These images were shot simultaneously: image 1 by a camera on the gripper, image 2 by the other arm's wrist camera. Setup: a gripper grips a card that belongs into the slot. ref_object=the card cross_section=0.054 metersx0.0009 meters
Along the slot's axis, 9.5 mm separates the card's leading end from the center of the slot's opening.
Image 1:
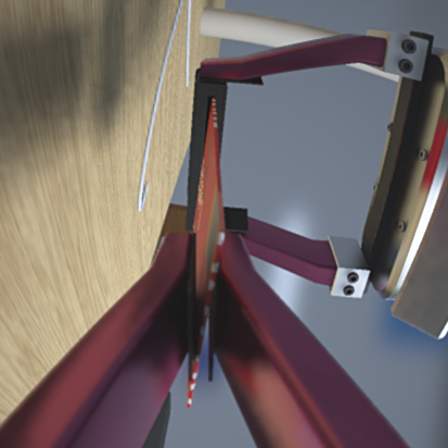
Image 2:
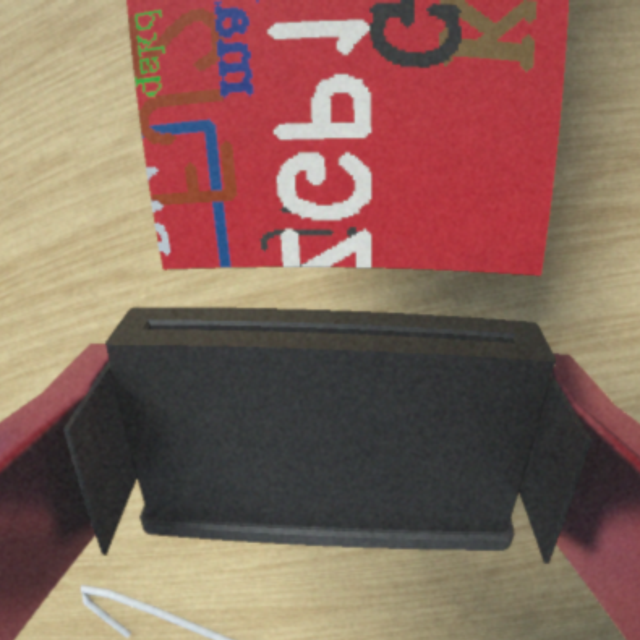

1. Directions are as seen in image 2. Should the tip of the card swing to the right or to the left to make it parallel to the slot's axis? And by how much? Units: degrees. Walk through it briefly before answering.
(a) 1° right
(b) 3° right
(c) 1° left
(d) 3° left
Tip at (347, 267)
30 mm back along its center line: (342, 47)
If it were straight, that would be at (355, 47)
The difference has a component of 13.1 px to the left
At about 8.3 px/mm, that's 13.1 / 8.3 = 1.6 mm
Its rear end leans asin(1.6 / 30) = 3° that way, so its tip points to the right
Answer: d
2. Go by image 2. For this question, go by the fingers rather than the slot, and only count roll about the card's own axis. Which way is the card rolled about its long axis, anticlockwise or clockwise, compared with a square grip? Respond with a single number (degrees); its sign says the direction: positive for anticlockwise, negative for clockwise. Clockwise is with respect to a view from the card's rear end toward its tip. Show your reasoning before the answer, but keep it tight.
Across its tip, its midline runs from (172, 269) to (530, 274)
Square in the fingers, that would run from (166, 277) to (525, 266)
So it's rolled about 7° clockwise
Answer: -7
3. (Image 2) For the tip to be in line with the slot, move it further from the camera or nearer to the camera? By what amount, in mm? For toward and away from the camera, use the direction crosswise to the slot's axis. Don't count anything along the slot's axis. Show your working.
Image 2: tip at (347, 267), slot at (329, 328)
Image 1: tip at (203, 165), slot at (204, 162)
Let g be the gap along the axis, d the offset away from image 2's camera, and s the offset to the right in image 2
s ≈ 2.3 mm
In image 2 it looks 8.6 mm out along the axis: 0.88 g + 0.47 d - 0.01 s = 8.6
In image 1 it looks -0.5 mm across the axis (right is positive): -1.0 d = -0.5
Solving: g = 9.5 mm, d = 0.5 mm
Answer: nearer, 0.5 mm
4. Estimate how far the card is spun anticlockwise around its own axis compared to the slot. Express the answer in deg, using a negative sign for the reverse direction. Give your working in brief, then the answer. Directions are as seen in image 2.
Across its tip, its midline runs from (172, 269) to (530, 274)
Matched to the slot, that would run from (169, 273) to (528, 270)
So it's rolled about 3° clockwise
Answer: -3
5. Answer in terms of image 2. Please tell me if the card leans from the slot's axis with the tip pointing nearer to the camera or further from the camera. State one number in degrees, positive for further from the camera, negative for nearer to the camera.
1
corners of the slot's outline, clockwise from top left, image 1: (207, 97), (213, 97), (202, 221), (197, 221)
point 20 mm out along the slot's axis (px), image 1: (203, 182)
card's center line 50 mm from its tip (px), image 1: (202, 240)
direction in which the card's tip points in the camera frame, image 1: [-0.01, -0.66, 0.75]
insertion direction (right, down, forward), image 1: [0.00, -0.62, 0.79]
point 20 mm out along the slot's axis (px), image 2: (332, 194)
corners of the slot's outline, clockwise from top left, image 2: (152, 321), (511, 334), (514, 341), (147, 328)
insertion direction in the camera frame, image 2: [-0.04, 0.79, 0.61]
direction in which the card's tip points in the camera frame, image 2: [0.02, 0.78, 0.62]
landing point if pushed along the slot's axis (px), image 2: (345, 327)
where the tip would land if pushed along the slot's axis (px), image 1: (203, 157)
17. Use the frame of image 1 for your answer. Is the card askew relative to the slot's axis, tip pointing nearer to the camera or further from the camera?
nearer
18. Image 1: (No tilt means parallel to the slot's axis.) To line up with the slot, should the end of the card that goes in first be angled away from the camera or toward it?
away
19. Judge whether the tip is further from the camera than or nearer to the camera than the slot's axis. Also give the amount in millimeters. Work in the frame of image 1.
nearer, 2.3 mm
